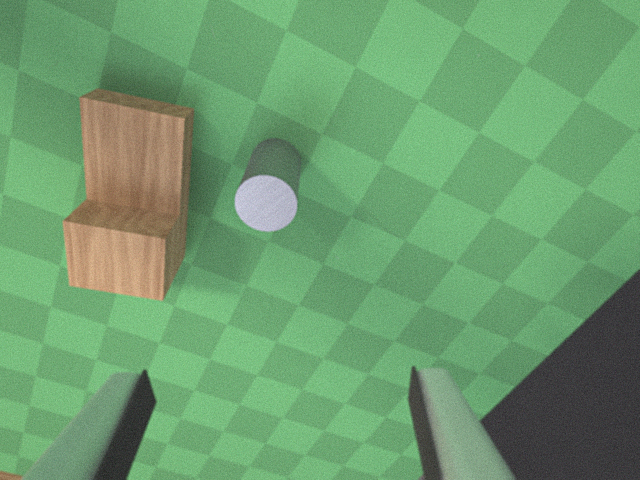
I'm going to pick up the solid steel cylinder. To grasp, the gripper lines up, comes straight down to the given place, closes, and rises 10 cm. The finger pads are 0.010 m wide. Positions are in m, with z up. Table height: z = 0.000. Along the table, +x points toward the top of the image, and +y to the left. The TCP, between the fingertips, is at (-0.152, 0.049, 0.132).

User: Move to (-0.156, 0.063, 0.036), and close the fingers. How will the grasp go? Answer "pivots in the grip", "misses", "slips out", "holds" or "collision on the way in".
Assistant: holds

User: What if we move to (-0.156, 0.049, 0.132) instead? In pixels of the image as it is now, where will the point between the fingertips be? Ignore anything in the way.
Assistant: (281, 397)

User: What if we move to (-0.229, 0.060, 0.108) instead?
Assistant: (264, 477)
